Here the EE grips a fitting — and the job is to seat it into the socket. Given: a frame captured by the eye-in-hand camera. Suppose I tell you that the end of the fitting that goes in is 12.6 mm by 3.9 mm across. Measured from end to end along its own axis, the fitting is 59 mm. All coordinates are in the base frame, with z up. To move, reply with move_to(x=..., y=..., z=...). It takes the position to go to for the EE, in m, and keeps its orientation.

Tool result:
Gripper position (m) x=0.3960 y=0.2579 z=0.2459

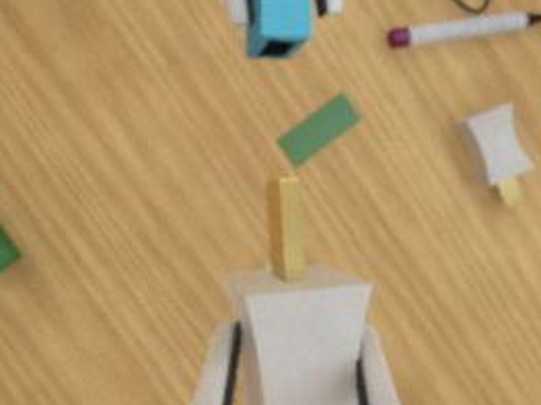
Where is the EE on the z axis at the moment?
0.2459
